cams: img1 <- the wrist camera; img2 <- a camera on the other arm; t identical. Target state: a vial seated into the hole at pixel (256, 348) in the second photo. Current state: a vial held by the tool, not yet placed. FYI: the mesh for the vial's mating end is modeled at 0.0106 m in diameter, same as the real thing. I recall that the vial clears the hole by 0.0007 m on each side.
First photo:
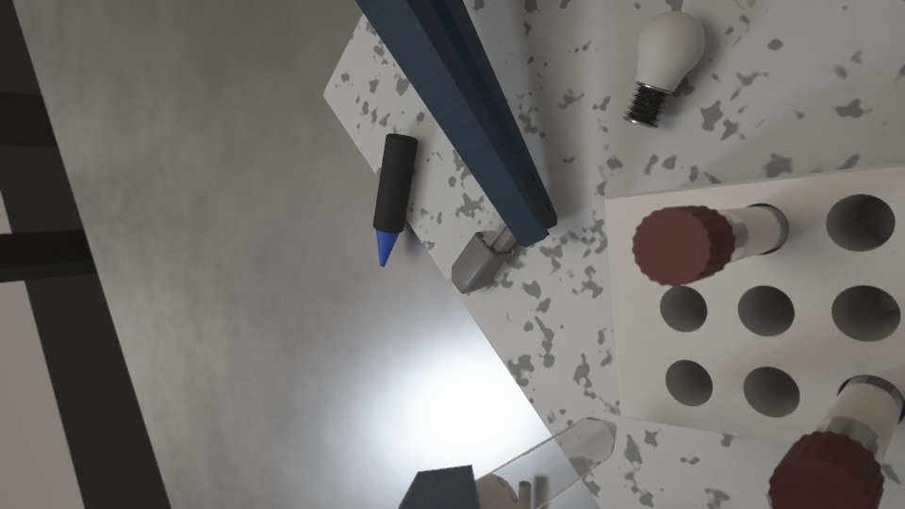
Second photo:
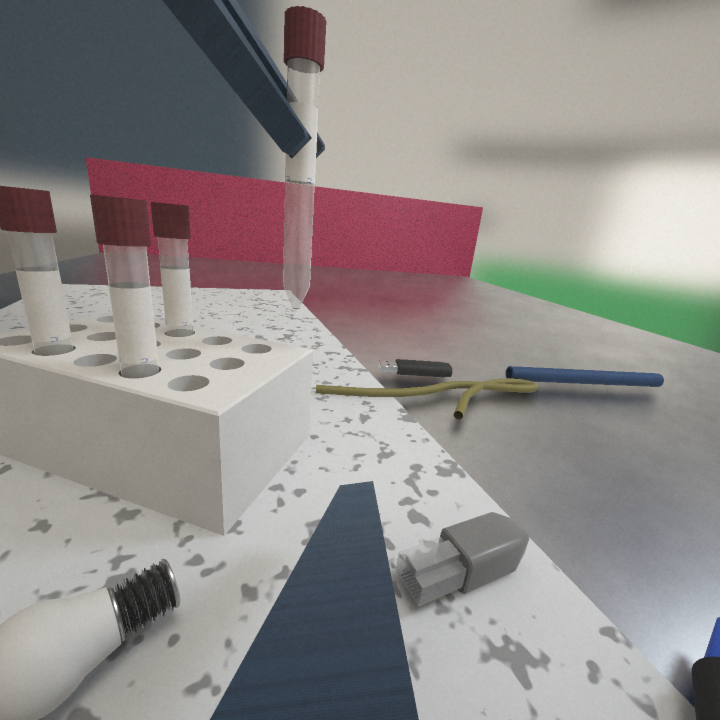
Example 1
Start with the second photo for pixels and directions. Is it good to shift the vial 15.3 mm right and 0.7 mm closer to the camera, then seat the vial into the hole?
Not yet. That move goes the wrong way. Shift the vial 15.3 mm left and 0.7 mm closer to the camera. Then guide it straight in.
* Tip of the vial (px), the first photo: (612, 427)
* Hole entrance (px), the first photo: (688, 383)
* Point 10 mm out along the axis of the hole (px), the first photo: (673, 393)
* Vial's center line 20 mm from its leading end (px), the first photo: (570, 454)
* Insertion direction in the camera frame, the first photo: [0.67, -0.09, 0.74]
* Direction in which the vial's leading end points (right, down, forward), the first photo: [0.67, -0.09, 0.74]
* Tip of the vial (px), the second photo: (295, 308)
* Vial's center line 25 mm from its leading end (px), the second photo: (297, 244)
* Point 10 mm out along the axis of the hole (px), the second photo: (256, 325)
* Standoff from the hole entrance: 17.4 mm
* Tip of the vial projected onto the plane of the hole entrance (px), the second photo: (294, 348)
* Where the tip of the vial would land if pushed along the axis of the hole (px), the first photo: (642, 407)
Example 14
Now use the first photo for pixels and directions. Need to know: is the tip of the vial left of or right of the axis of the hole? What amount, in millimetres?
11.9 mm left
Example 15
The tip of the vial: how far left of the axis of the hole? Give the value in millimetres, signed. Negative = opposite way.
11.9
